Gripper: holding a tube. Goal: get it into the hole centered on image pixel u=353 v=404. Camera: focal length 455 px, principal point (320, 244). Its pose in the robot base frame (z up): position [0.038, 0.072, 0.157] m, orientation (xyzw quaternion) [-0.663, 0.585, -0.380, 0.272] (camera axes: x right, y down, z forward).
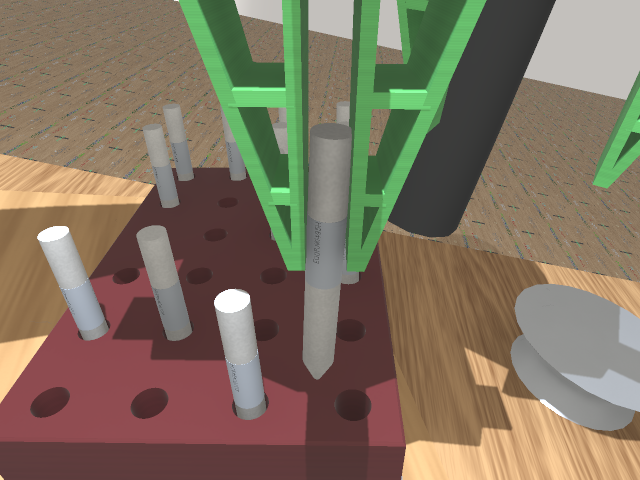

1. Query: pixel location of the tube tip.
(317, 376)
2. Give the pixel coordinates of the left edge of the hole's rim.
(334, 404)
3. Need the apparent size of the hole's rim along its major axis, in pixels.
37 px
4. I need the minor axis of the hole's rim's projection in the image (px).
31 px
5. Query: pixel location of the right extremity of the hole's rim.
(371, 404)
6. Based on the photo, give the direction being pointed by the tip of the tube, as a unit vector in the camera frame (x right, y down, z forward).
[-0.04, 0.82, 0.58]
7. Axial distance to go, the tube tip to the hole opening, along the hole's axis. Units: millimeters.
9.0 mm
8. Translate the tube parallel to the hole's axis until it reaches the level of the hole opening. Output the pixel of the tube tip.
(317, 395)
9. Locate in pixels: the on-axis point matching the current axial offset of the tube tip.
(353, 385)
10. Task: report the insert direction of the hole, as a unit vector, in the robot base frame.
[0.00, -0.21, -0.98]
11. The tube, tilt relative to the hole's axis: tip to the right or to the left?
Left
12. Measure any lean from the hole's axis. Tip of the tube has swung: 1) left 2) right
1
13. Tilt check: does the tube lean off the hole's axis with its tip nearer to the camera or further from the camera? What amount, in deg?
Further, 1 degree
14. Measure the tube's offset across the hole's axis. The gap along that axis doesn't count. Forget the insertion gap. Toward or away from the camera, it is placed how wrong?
Too far away from the camera
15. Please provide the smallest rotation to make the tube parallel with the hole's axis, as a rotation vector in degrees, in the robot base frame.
[-4, 0, 0]
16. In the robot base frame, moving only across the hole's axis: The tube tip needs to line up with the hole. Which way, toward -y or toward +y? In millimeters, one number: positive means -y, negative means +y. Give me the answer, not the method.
10.5
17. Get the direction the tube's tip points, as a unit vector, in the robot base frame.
[0.01, -0.14, -0.99]
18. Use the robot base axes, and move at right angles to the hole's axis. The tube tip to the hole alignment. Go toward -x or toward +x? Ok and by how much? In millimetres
-x, 3.2 mm
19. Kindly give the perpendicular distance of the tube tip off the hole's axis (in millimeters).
11.2 mm
